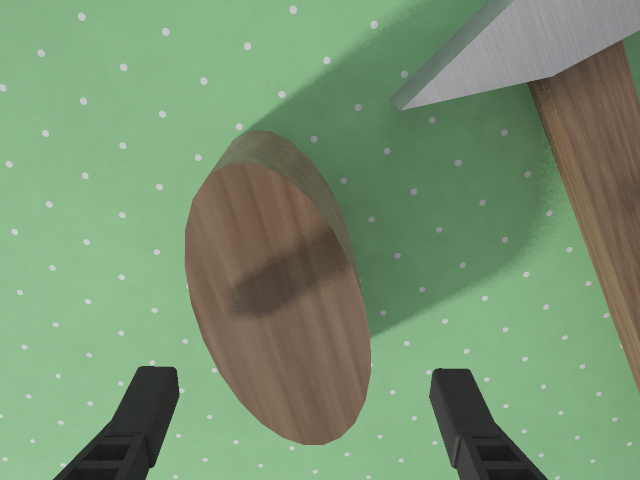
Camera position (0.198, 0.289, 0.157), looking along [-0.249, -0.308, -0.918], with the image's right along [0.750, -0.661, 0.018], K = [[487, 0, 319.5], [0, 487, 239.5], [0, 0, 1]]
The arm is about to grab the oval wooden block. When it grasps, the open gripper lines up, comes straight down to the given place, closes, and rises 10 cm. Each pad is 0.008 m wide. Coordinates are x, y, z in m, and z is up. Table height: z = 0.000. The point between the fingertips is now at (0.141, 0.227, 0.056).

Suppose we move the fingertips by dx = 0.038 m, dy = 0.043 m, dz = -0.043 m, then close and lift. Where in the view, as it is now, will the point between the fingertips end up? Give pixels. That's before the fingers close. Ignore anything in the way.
(302, 128)

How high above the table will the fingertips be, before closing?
0.013 m

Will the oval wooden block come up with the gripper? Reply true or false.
false

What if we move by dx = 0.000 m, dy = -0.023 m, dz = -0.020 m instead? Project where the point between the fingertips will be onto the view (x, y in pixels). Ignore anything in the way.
(354, 382)

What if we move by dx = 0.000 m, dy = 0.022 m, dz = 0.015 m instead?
(237, 369)

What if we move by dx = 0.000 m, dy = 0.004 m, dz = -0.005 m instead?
(295, 360)
